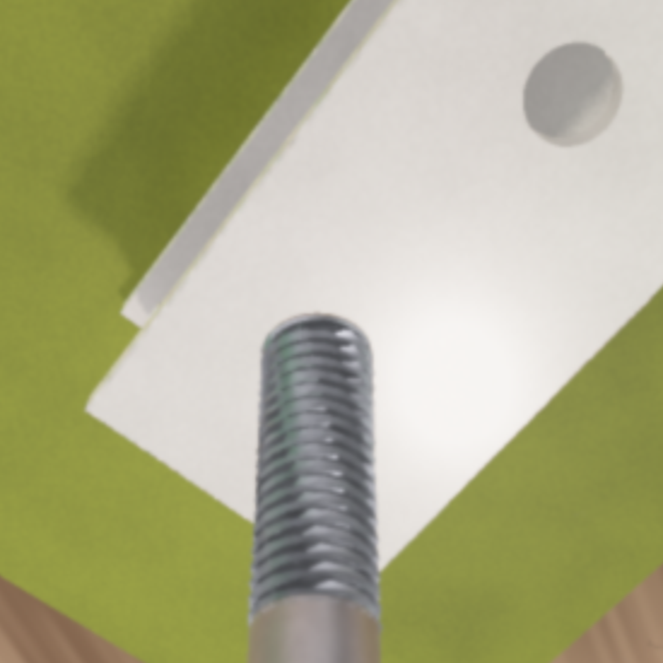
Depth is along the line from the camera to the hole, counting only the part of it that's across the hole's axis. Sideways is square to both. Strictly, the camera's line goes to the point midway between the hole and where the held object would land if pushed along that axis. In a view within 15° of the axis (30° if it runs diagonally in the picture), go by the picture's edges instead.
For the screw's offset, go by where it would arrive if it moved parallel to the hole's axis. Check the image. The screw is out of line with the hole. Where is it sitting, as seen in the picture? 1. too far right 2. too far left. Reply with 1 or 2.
2

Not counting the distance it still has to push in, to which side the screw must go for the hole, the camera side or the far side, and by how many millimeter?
To the camera side, 1.7 mm.

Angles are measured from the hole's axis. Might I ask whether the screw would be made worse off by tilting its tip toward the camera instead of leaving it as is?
Yes

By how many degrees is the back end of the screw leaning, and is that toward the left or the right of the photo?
10.0°, toward the left.

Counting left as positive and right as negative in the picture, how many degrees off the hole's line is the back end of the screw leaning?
10.0°

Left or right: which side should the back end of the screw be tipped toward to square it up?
Right
